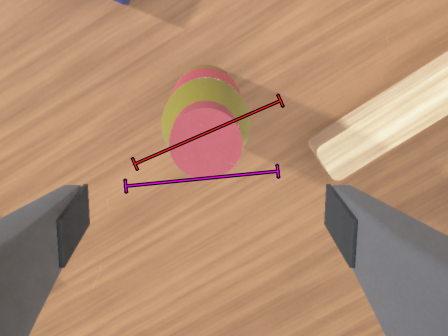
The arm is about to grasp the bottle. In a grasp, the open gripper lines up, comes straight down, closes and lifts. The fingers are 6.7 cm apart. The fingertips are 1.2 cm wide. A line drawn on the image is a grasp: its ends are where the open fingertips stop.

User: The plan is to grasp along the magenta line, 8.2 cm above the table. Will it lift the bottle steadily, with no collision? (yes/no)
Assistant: no
